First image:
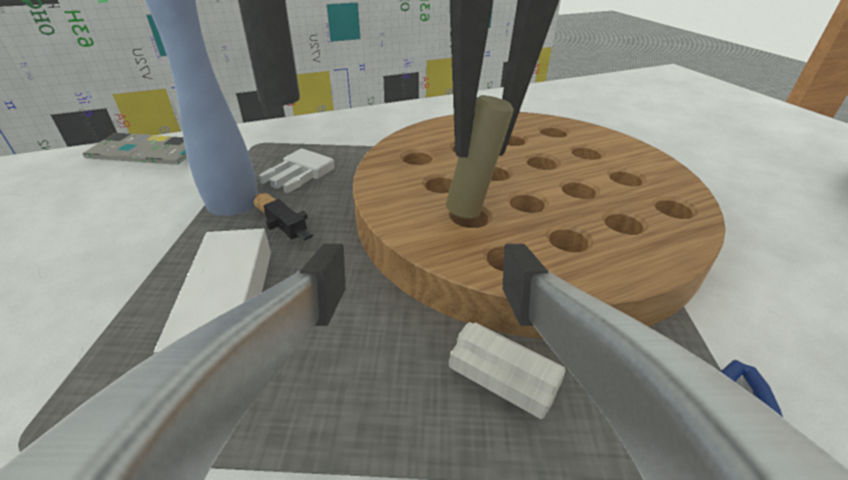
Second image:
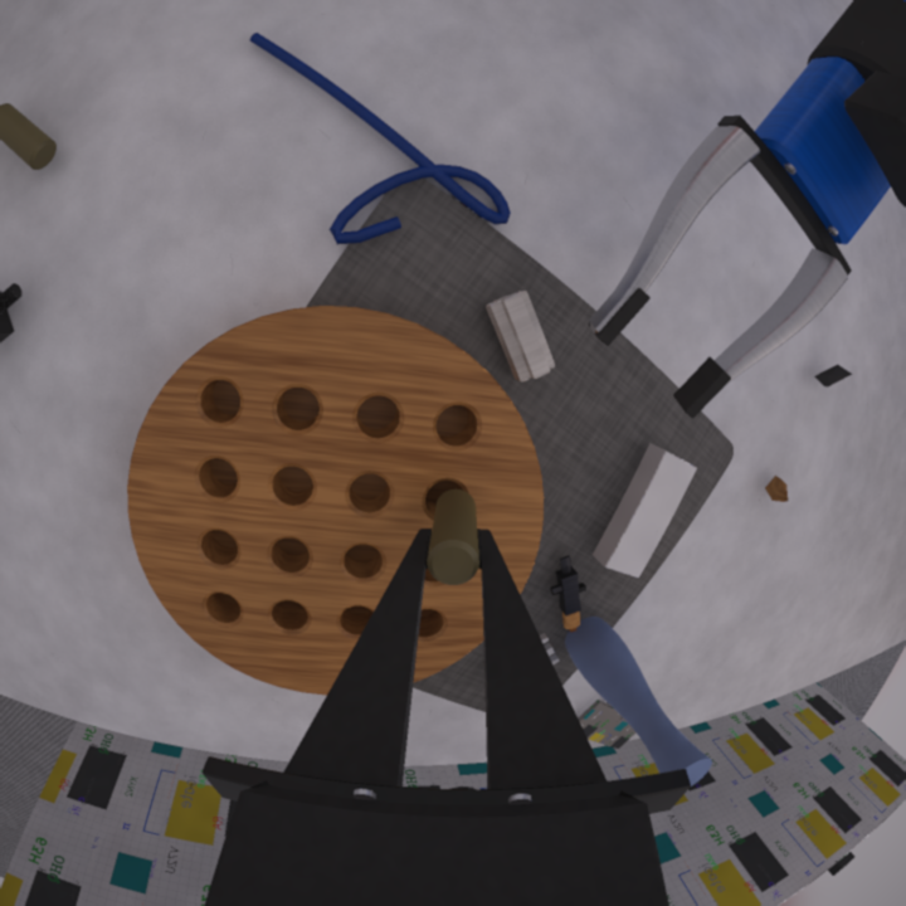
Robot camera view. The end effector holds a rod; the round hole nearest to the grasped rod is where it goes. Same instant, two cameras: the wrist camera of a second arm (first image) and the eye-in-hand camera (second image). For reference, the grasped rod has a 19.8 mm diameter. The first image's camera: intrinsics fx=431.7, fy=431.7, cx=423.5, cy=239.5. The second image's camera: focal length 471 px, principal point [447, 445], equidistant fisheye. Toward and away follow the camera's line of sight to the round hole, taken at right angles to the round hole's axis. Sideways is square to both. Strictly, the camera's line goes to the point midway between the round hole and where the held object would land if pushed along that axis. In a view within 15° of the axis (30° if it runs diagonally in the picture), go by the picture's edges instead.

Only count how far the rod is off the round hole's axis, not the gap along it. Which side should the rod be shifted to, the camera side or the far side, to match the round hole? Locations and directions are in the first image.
The far side, 1 mm.
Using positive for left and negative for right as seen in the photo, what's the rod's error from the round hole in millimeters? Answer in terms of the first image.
+5 mm
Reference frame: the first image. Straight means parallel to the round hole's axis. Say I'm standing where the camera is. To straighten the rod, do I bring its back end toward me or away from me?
Toward
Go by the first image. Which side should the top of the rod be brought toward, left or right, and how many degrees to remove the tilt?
Left, 10°
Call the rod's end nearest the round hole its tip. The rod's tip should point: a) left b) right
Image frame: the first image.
b
